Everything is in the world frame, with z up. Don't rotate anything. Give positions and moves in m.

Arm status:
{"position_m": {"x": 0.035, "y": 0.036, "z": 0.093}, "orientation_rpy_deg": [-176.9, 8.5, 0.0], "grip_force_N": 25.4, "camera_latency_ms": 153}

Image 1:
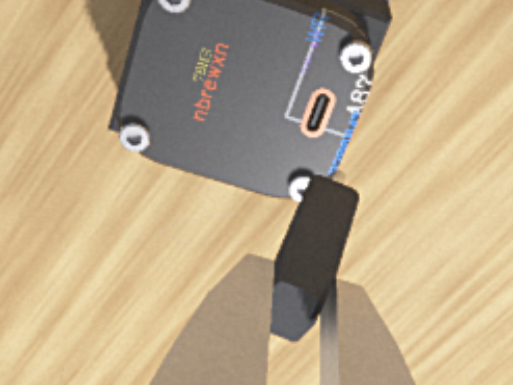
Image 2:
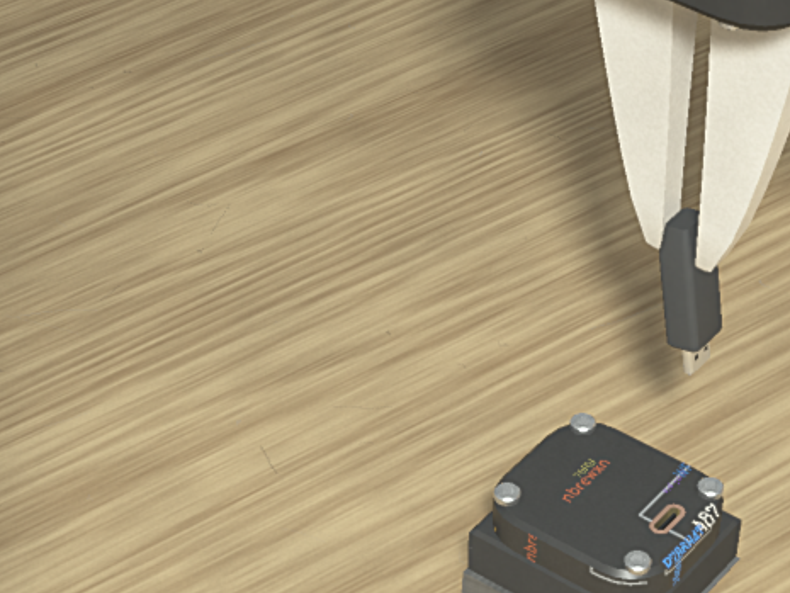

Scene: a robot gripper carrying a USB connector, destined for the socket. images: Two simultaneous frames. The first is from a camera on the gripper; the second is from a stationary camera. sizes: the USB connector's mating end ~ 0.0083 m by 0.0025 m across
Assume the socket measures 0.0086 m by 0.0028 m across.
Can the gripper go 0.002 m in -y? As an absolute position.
{"x": 0.035, "y": 0.034, "z": 0.093}
